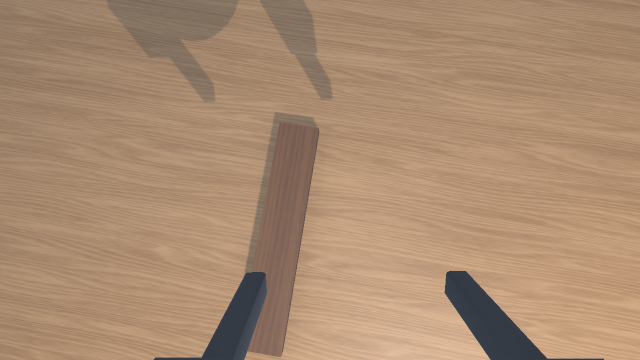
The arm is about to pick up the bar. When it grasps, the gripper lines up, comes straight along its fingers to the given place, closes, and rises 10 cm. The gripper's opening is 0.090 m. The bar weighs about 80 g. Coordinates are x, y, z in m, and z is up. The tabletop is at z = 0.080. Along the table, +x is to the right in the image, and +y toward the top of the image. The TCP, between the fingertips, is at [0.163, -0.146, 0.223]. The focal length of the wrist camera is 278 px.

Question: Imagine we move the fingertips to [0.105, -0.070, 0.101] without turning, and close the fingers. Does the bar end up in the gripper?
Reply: No
